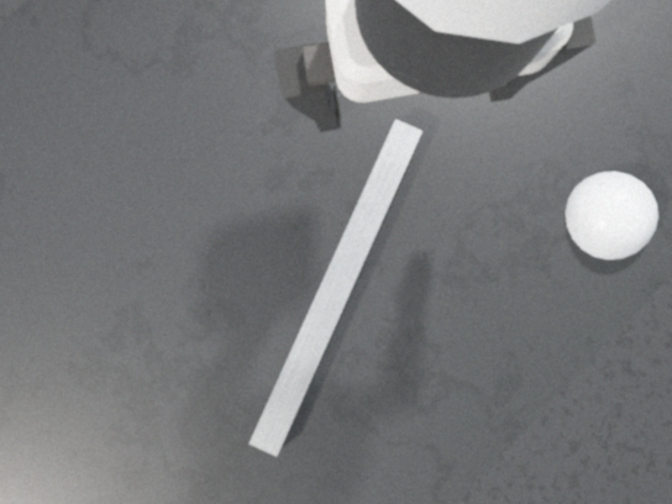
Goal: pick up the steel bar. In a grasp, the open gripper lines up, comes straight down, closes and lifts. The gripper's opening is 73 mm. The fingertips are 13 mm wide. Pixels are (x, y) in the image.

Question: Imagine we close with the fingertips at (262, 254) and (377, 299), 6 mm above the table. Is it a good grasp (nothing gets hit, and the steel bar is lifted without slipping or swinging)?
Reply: Yes.
